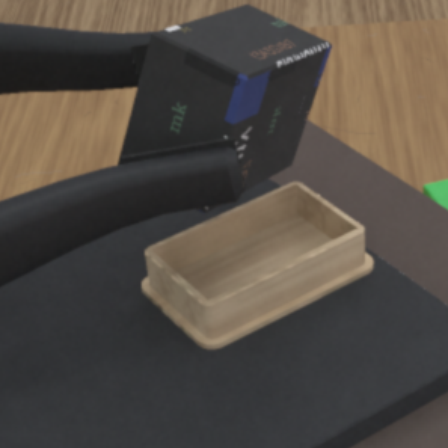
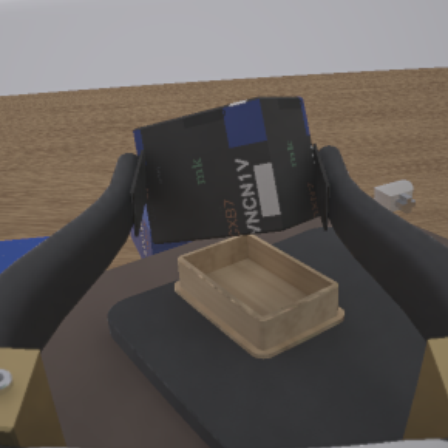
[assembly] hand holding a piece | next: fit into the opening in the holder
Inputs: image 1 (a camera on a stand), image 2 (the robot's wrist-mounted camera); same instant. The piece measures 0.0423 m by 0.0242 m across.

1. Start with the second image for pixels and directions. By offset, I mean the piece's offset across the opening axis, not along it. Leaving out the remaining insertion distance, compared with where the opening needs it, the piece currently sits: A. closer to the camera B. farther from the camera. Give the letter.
A

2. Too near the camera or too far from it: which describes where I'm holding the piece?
Too near the camera.

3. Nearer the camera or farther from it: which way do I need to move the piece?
Farther from it.

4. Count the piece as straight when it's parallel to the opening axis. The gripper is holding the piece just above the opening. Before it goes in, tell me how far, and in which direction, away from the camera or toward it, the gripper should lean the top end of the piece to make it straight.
21 degrees, toward the camera

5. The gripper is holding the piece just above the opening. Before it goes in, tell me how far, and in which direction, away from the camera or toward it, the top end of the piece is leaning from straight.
21 degrees, away from the camera

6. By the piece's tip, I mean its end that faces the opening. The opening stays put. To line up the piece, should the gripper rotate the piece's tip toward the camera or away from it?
Rotate the tip 21° away from the camera.

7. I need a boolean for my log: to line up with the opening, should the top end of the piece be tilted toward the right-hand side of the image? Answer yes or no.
yes

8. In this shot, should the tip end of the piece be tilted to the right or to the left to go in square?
It should be tilted to the left.

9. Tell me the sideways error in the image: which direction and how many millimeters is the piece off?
Left, 4 mm

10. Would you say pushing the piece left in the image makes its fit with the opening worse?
Yes

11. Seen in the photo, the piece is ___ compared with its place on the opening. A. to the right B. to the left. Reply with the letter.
B
